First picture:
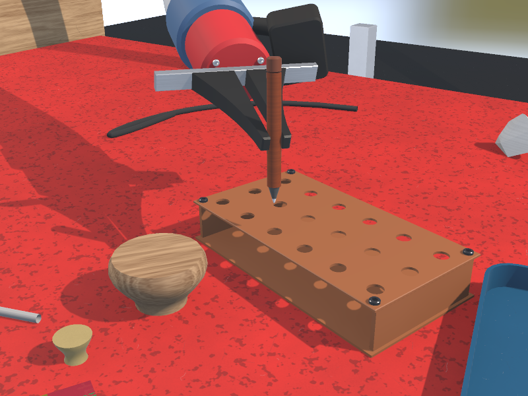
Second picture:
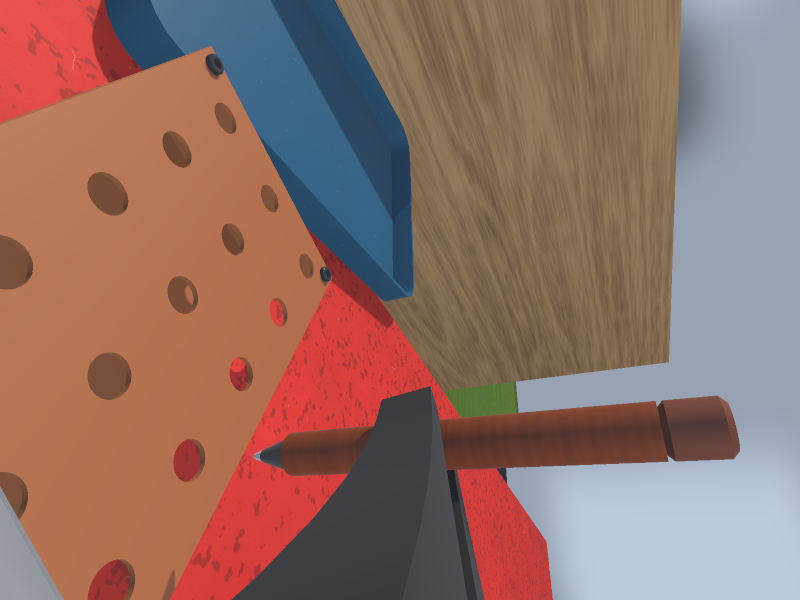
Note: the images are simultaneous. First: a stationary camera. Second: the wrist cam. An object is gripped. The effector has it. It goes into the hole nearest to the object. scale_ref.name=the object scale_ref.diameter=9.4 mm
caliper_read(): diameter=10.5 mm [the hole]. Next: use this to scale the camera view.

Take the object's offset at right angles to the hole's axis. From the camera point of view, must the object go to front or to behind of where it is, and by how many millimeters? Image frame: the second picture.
To behind, 1.2 mm
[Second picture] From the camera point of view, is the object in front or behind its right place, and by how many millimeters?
In front, 1.2 mm
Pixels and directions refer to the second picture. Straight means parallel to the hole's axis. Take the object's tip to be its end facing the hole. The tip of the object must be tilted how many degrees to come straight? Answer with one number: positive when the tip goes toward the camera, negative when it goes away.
+5°
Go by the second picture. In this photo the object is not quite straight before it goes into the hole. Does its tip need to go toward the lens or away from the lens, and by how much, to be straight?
Toward the lens, 5°
